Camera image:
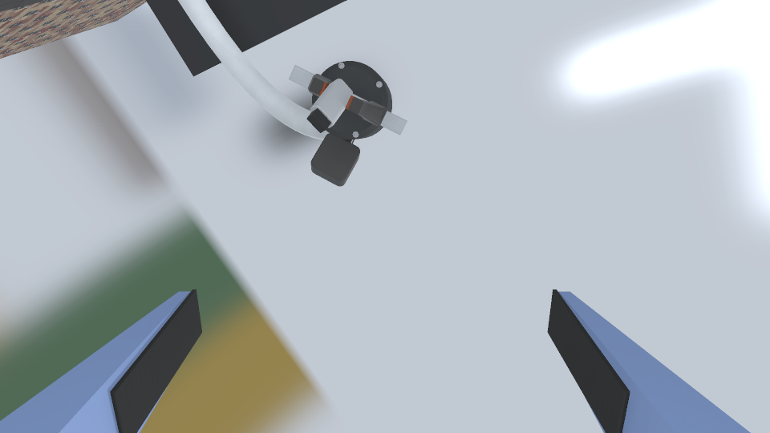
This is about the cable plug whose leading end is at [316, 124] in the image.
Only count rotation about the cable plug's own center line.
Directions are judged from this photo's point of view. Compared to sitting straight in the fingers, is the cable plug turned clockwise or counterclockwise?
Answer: clockwise
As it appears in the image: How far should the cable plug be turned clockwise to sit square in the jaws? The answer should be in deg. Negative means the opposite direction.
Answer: -30
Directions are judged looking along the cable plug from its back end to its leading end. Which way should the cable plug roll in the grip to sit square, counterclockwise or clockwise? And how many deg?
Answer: 30° clockwise
